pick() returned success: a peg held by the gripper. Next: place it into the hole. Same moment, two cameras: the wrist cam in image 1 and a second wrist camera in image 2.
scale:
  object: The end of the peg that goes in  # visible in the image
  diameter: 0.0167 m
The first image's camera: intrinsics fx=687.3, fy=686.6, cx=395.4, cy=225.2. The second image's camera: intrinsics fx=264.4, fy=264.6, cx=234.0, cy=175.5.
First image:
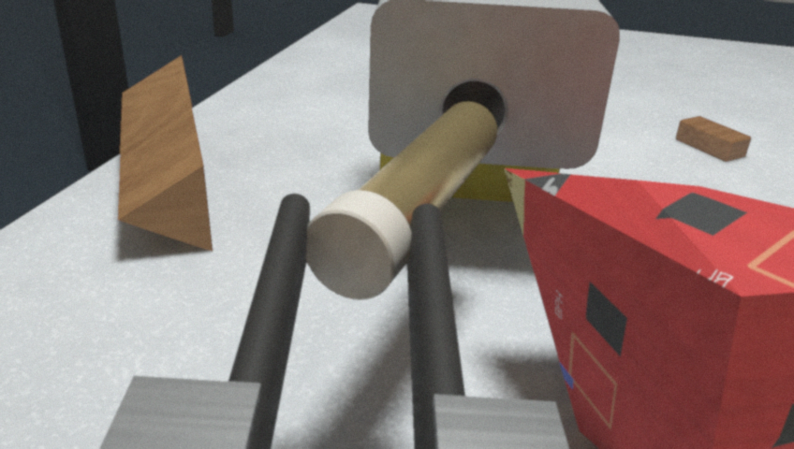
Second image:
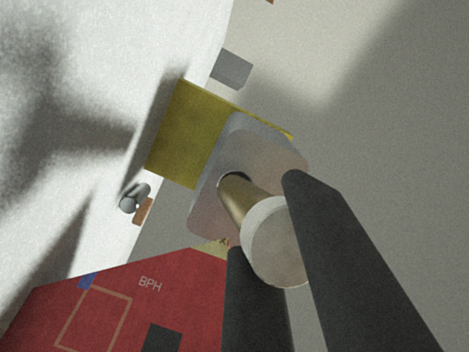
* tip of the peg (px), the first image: [469, 129]
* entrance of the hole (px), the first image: [473, 112]
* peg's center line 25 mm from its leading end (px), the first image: [440, 159]
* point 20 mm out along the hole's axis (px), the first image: [474, 137]
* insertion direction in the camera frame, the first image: [0.08, -0.49, 0.87]
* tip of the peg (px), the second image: [232, 190]
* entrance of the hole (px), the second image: [235, 187]
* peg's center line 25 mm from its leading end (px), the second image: [242, 200]
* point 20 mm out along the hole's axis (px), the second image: [236, 204]
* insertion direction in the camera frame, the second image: [-0.02, -0.38, 0.92]
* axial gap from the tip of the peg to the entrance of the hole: 8.3 mm
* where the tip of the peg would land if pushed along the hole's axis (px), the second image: [232, 184]
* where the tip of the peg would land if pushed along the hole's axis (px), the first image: [469, 119]

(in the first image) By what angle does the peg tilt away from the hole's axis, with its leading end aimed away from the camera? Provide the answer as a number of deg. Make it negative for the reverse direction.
4

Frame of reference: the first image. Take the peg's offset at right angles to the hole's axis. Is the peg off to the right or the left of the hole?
It's off to the left.

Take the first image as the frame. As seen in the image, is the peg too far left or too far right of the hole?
Too far left

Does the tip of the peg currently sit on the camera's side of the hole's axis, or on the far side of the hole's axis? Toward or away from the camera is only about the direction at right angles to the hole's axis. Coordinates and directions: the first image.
far side

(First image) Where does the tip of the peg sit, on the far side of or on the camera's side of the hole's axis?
far side

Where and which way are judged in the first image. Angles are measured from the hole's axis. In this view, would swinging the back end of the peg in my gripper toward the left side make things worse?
Yes

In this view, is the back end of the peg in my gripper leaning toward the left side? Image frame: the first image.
Yes
